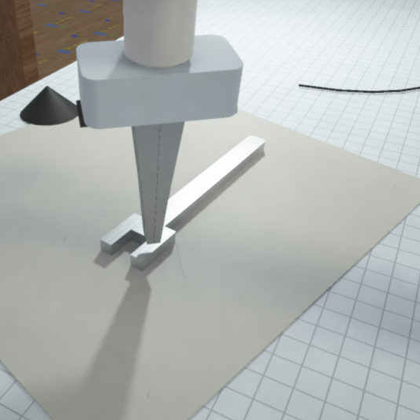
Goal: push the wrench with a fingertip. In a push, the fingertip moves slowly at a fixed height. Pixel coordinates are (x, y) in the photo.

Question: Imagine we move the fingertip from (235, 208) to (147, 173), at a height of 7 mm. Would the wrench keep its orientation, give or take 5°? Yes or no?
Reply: No
